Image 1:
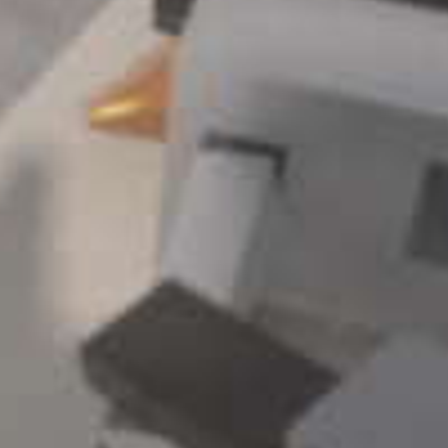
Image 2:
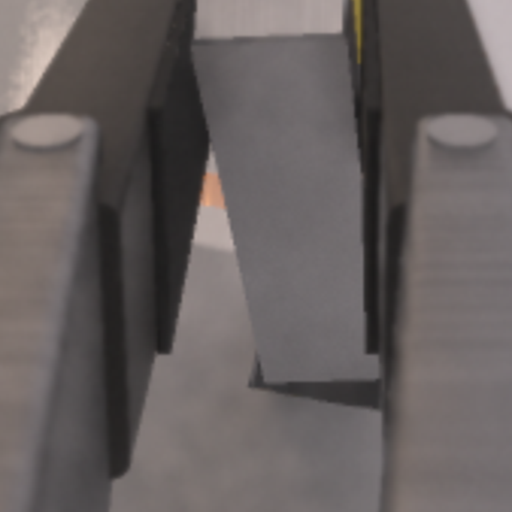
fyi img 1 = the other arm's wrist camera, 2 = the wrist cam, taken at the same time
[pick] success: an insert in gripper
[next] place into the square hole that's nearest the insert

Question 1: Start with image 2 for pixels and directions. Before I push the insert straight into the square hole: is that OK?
Not yet. Turn the insert 11.7° clockwise, as seen from its rear end. Then guide it straight in.
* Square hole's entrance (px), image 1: (241, 169)
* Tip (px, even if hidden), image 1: (239, 179)
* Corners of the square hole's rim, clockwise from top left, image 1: (205, 130), (287, 149), (277, 207), (198, 188)
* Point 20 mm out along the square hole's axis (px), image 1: (216, 246)
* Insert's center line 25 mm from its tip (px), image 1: (207, 280)
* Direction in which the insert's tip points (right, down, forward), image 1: [0.29, -0.70, 0.66]
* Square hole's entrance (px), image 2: (328, 335)
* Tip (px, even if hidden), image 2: (323, 327)
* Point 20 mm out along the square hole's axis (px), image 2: (319, 248)
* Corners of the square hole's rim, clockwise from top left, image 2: (281, 268), (401, 288), (379, 407), (251, 384)
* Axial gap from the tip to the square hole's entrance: 2.2 mm
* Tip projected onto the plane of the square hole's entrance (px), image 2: (324, 336)
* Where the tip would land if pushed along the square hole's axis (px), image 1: (242, 171)
